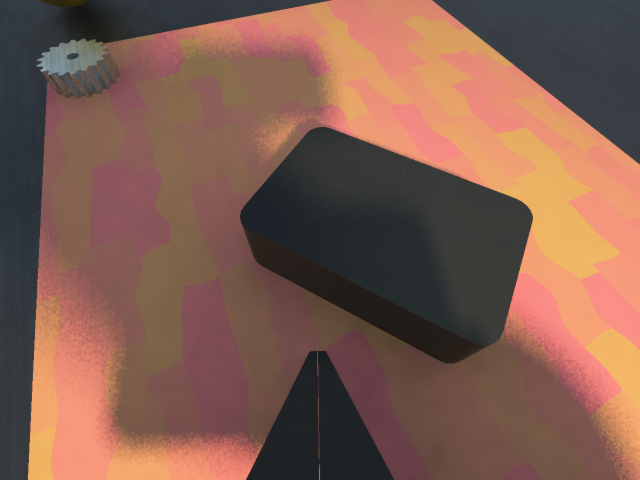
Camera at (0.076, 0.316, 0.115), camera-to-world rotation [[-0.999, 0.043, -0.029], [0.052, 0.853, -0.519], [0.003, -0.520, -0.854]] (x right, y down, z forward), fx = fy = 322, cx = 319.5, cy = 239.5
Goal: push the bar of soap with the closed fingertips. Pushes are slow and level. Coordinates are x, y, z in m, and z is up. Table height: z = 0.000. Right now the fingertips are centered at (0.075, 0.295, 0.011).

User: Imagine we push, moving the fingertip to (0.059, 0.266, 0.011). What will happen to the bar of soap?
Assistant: It slides along with almost no turn.

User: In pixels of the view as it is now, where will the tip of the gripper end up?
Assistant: (360, 270)
